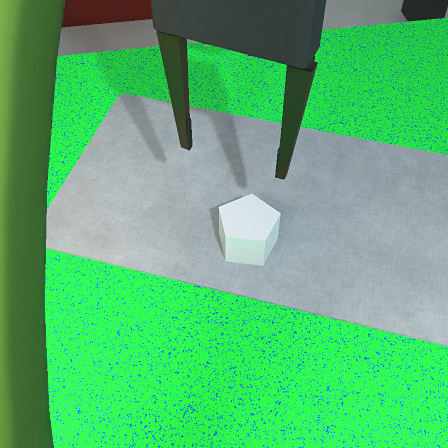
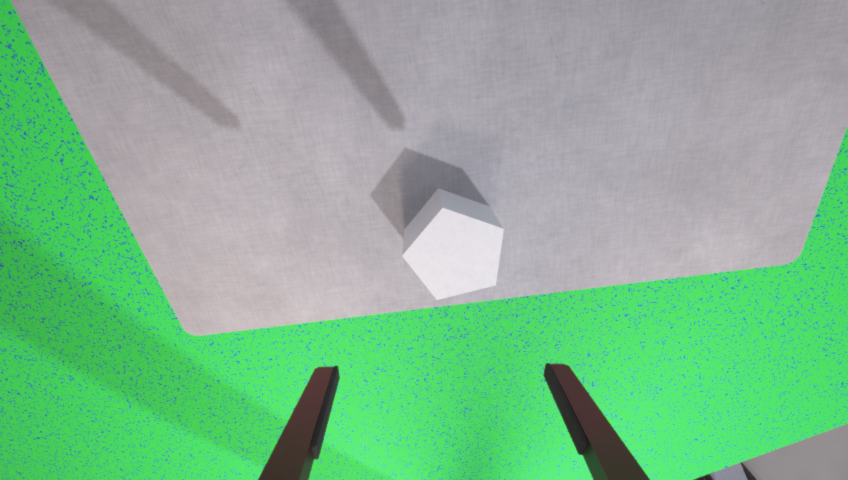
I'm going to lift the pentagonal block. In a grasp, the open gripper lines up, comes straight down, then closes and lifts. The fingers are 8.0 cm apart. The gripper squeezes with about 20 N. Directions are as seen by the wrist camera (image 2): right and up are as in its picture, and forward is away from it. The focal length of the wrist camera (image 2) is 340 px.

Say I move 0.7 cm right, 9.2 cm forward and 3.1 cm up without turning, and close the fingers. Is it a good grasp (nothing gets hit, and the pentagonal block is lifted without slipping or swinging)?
Yes

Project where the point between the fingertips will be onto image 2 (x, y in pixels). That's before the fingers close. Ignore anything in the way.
(446, 269)

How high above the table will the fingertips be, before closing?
2.3 cm

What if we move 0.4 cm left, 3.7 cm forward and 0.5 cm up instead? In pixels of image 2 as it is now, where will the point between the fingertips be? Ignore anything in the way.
(429, 332)

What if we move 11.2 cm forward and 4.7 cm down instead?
(433, 375)

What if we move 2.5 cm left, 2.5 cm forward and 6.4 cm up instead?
(386, 211)
